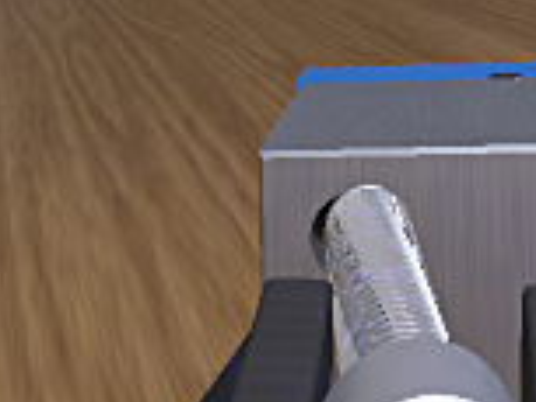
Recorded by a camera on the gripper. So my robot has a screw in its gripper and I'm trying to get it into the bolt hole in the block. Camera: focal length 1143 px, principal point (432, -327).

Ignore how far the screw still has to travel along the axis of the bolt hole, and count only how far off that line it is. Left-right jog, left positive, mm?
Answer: 1.4 mm
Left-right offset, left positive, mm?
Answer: -1.4 mm
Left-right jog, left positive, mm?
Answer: 1.4 mm
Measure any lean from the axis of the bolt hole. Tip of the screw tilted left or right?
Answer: Left
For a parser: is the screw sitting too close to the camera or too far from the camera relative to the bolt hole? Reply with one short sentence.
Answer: It is too close to the camera.
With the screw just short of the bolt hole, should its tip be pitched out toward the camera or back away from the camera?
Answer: Out toward the camera
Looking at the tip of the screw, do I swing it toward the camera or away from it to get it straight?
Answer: Toward
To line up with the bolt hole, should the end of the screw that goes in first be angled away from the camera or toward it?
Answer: toward
